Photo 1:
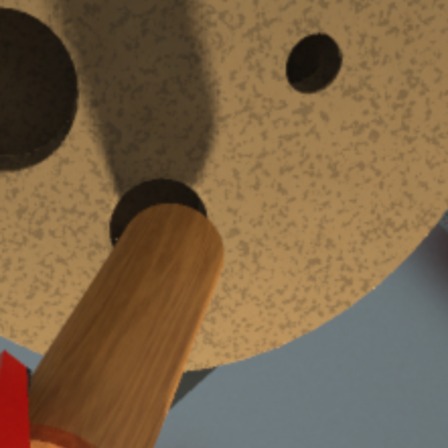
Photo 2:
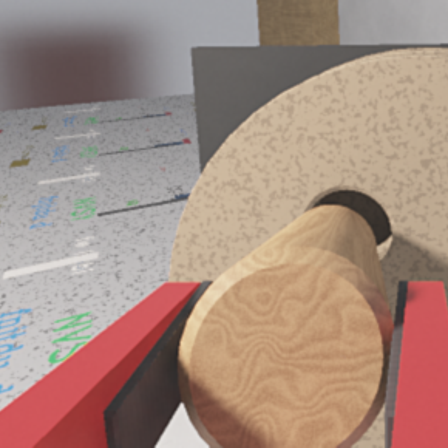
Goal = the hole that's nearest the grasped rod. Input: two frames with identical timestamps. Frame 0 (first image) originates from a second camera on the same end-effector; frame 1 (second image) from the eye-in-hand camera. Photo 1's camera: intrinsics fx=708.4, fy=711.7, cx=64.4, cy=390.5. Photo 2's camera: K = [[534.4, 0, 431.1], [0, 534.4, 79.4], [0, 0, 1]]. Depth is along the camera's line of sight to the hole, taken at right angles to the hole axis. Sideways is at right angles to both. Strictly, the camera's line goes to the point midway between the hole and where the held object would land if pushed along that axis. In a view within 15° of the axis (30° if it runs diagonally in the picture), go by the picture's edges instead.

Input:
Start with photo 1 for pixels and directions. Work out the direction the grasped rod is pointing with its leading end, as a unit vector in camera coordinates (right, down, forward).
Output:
[0.34, -0.60, 0.73]
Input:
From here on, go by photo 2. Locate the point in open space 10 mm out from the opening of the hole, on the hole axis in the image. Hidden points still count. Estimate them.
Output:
(340, 246)
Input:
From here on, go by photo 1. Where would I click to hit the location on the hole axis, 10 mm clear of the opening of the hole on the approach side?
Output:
(162, 241)
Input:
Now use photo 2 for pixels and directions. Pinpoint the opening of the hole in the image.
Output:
(348, 232)
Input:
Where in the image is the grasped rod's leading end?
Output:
(329, 252)
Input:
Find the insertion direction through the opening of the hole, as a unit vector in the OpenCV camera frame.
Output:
[0.07, -0.14, 0.99]
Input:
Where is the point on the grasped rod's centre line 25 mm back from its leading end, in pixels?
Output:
(324, 266)
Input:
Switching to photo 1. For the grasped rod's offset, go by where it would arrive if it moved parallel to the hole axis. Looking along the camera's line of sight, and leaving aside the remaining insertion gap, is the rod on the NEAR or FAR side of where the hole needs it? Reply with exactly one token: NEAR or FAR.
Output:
FAR
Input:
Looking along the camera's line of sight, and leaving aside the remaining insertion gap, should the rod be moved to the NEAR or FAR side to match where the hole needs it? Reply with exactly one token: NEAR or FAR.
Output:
NEAR
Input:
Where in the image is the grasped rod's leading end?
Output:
(173, 249)
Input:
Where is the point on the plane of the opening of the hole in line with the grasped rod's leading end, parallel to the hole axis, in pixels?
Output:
(168, 233)
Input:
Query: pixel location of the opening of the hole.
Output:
(158, 229)
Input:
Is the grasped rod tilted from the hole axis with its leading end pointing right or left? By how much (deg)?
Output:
21° right
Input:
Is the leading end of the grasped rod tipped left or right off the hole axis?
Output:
Right
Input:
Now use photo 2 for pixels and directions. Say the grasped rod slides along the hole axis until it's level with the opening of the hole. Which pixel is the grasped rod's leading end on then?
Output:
(339, 235)
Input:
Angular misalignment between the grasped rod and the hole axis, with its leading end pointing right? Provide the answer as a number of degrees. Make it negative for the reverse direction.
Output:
-2
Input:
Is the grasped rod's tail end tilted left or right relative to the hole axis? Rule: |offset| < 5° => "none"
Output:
none
